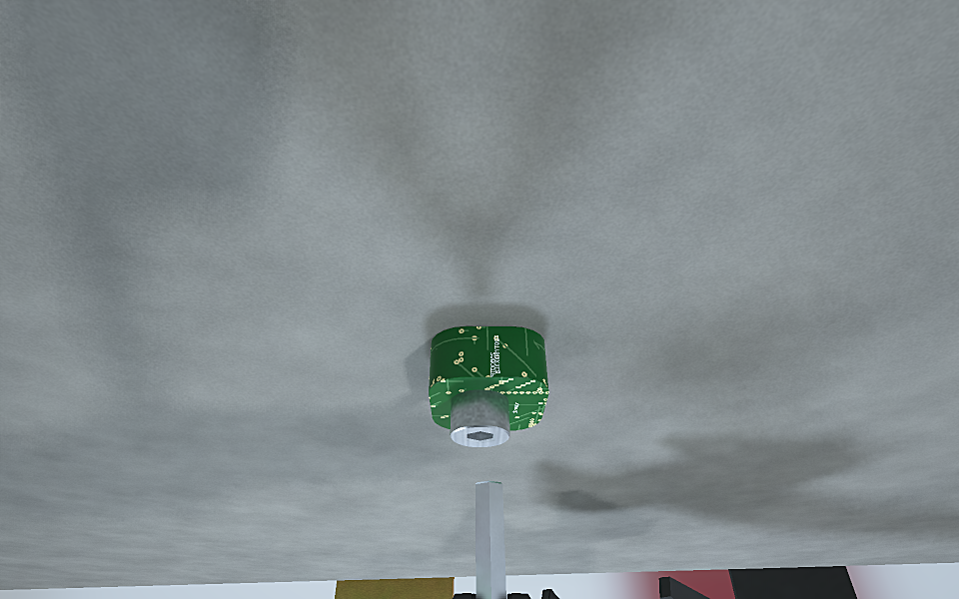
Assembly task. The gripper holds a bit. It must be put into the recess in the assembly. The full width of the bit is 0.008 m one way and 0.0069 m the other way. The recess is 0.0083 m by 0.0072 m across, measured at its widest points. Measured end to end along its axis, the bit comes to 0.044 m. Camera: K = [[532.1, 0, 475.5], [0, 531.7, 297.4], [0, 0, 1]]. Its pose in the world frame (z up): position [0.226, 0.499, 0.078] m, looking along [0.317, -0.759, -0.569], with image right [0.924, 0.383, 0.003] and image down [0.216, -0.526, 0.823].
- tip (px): (488, 484)
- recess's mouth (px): (480, 437)
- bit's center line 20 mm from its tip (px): (490, 571)
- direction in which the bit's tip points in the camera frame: [-0.01, -0.85, 0.53]

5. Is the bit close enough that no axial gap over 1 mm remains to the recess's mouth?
no
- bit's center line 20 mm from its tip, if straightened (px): (490, 571)
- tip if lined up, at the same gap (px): (480, 488)
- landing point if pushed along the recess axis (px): (487, 432)

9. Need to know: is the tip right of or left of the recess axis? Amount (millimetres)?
right, 2 mm

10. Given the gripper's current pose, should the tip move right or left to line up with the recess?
left

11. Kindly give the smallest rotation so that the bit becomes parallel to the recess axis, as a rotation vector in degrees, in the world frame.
[-2, -1, 0]

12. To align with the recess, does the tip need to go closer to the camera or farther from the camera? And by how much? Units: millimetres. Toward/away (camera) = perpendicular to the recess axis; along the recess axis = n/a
farther, 4 mm

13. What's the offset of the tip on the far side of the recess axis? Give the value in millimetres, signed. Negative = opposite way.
-4

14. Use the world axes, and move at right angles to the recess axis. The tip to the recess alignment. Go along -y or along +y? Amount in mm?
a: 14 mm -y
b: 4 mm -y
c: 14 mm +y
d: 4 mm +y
b

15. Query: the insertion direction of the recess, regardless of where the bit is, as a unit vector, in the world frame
[0.00, 0.00, -1.00]

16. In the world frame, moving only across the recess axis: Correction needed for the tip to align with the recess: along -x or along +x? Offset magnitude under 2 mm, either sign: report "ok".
ok

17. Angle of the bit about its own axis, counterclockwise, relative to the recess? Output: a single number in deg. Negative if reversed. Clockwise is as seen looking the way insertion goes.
0

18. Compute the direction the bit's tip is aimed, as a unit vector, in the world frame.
[-0.02, 0.04, -1.00]
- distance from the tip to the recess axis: 4 mm
